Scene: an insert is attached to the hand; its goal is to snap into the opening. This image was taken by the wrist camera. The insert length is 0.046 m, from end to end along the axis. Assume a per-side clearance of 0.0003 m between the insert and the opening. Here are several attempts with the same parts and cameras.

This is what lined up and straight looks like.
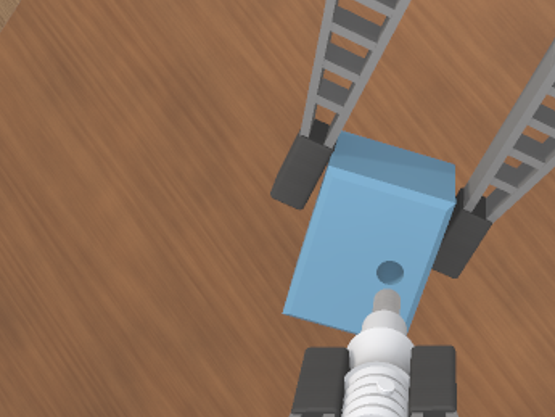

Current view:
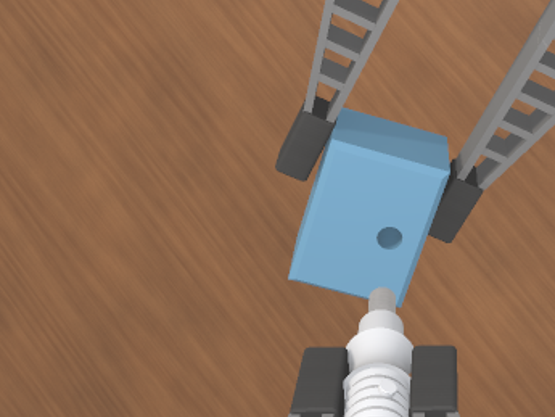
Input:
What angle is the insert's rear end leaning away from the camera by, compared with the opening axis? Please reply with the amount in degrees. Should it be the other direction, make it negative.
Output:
0

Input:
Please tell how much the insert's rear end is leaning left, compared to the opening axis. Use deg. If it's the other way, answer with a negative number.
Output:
0

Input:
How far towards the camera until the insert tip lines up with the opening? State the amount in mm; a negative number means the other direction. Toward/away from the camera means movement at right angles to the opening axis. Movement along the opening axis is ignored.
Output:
-1.2

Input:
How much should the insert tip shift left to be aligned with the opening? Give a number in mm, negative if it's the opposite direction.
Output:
-1.2

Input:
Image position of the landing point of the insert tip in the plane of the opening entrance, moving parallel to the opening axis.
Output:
(385, 234)

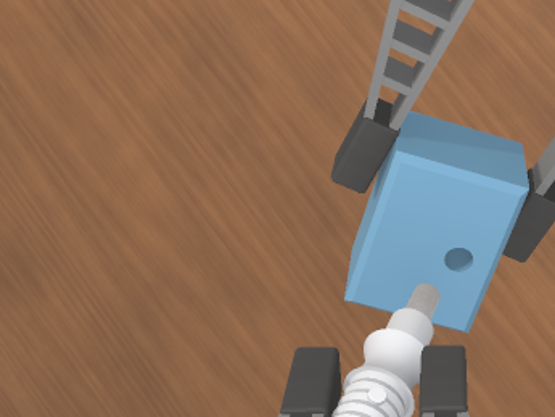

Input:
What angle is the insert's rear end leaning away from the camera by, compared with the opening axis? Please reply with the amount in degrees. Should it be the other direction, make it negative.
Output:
2

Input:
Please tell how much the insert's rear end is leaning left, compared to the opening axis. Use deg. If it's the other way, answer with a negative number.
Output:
16

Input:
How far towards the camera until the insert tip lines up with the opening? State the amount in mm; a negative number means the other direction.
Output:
5.4

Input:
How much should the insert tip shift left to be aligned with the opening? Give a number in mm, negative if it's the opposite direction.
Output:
-7.2

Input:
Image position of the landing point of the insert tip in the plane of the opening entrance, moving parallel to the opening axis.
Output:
(428, 278)

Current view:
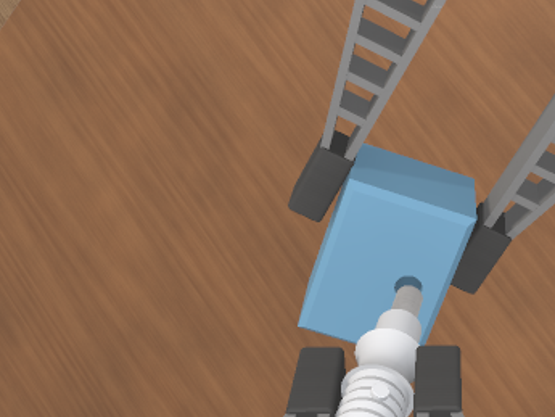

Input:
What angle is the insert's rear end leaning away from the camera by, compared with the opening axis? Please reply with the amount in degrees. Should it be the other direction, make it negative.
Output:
4

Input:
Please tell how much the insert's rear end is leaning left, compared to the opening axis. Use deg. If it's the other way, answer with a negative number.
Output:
9

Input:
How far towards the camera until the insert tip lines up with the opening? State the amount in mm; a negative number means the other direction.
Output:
-3.4

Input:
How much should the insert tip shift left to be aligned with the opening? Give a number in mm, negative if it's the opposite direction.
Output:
0.5

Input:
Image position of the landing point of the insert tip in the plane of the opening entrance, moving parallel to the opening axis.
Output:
(411, 275)
